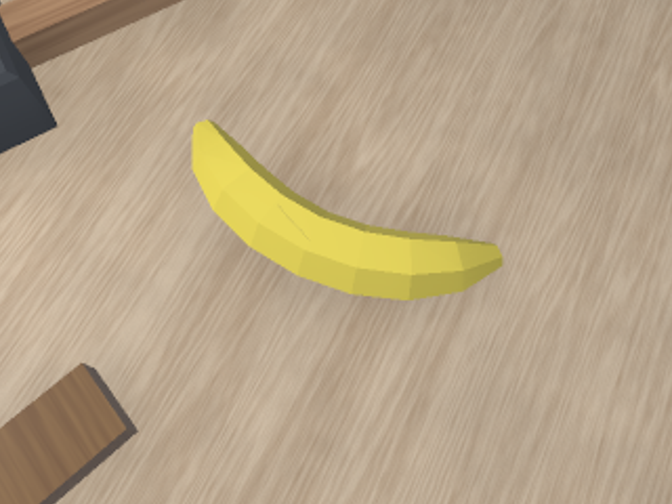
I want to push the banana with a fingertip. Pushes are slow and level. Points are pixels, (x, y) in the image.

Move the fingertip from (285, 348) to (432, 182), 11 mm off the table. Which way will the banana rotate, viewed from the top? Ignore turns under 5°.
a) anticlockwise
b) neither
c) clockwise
a
